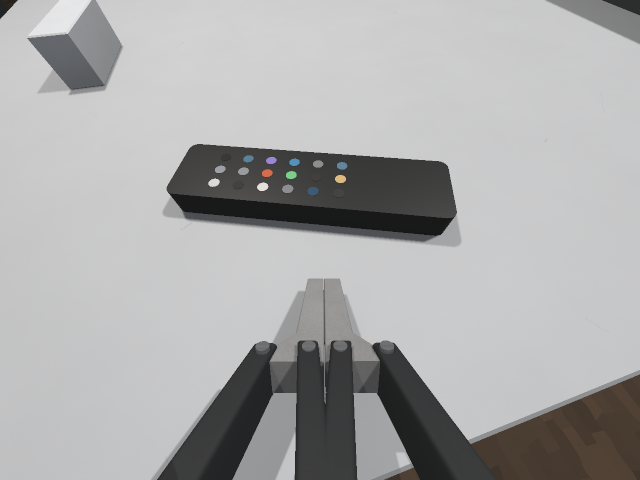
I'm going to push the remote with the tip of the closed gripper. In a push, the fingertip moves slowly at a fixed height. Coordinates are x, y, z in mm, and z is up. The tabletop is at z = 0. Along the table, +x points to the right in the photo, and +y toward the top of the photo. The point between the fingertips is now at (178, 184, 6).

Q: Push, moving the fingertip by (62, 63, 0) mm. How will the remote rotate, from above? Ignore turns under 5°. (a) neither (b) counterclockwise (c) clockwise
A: b

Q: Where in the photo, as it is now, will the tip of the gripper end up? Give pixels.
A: (415, 197)

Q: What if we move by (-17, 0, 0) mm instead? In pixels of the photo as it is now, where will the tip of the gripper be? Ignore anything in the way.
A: (293, 289)

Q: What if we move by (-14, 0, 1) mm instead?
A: (297, 289)

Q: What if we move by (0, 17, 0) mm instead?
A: (323, 261)
